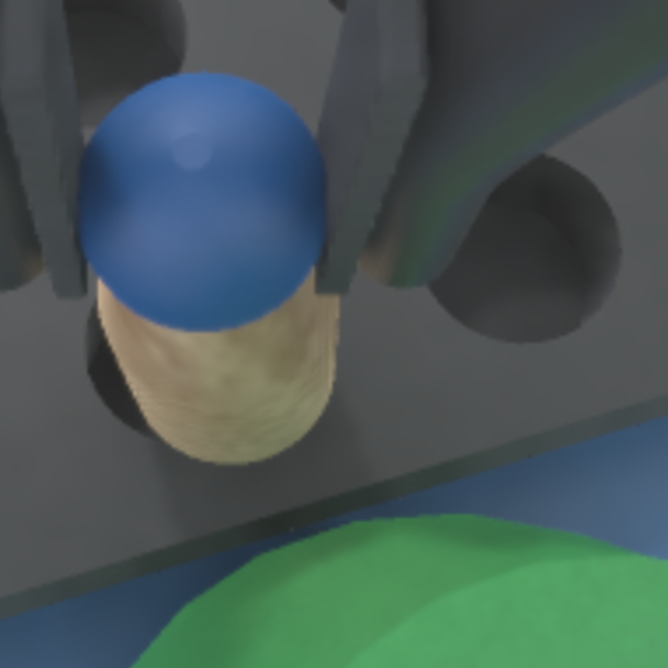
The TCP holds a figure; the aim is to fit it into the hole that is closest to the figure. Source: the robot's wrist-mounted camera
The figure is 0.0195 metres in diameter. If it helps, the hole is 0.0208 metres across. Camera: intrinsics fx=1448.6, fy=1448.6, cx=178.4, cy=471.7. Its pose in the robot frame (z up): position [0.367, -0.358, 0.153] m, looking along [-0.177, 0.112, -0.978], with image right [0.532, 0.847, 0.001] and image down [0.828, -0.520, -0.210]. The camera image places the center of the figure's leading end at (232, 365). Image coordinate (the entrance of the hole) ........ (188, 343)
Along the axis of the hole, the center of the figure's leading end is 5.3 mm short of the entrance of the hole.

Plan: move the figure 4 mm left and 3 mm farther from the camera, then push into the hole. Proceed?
Not yet. Tilt the figure's tail end 5 deg right, pivoting on its leading end. Then make that move, and guide it straight in.
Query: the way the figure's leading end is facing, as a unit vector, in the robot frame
[0.04, 0.08, -1.00]
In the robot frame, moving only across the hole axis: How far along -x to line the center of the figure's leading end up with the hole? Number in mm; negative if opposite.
5
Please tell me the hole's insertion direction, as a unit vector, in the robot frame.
[0.00, 0.00, -1.00]
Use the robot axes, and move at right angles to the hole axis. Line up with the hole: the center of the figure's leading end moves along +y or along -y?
-y
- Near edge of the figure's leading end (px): (225, 459)
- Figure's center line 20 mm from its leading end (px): (220, 298)
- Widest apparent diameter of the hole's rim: 208 px
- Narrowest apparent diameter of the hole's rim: 198 px
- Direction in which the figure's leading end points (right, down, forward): [0.09, 0.20, 0.98]
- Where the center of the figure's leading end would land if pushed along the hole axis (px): (230, 380)
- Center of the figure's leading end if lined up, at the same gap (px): (188, 327)
